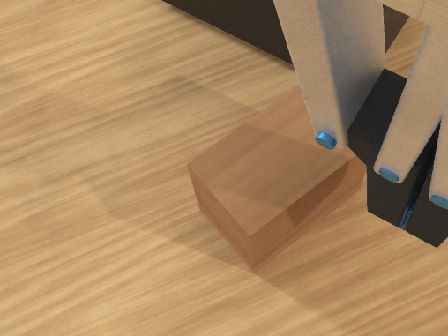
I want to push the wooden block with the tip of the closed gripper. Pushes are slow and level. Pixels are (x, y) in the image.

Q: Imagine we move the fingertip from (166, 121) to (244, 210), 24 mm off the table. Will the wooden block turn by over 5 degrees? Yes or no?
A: Yes
